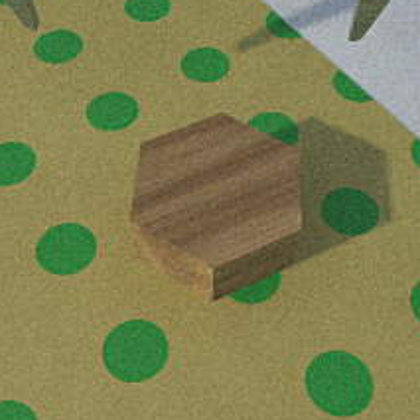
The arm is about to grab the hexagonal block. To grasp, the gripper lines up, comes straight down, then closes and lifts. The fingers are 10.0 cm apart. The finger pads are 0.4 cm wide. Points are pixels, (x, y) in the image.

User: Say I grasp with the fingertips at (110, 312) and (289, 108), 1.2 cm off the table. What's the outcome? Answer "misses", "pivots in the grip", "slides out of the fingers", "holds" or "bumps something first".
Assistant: holds
